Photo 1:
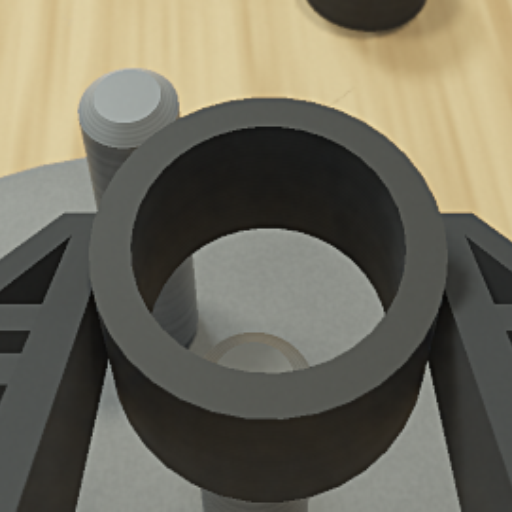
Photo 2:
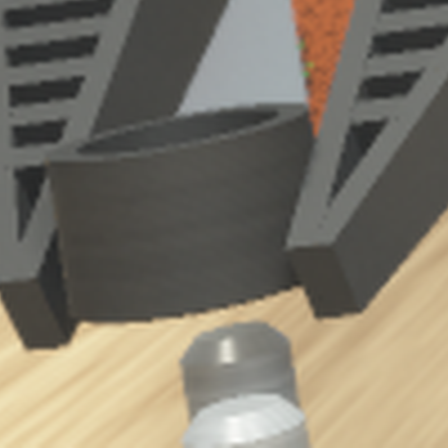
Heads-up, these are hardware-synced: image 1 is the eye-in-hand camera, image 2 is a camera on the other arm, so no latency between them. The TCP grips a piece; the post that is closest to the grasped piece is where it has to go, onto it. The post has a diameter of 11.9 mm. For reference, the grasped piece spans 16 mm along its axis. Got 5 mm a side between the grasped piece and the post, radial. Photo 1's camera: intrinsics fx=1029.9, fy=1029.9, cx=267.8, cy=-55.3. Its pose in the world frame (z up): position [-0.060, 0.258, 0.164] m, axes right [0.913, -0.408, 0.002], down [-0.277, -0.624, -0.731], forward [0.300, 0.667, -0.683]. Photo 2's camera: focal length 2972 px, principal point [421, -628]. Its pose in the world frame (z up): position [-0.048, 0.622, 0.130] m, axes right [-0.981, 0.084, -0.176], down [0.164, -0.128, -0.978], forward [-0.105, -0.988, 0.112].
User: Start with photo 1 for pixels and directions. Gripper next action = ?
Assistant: It's lined up and straight, so guide it straight on.
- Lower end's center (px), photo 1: [268, 335]
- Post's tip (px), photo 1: [253, 383]
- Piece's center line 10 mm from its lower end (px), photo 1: [268, 279]
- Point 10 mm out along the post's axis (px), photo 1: [252, 331]
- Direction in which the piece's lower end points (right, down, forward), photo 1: [0.00, 0.73, 0.68]
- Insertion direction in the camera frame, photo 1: [0.00, 0.73, 0.68]
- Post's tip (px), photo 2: [231, 331]
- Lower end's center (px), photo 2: [203, 288]
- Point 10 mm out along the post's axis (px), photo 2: [215, 235]
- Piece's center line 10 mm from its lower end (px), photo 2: [188, 193]
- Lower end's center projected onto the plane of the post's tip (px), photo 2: [211, 337]
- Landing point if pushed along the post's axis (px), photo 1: [268, 360]
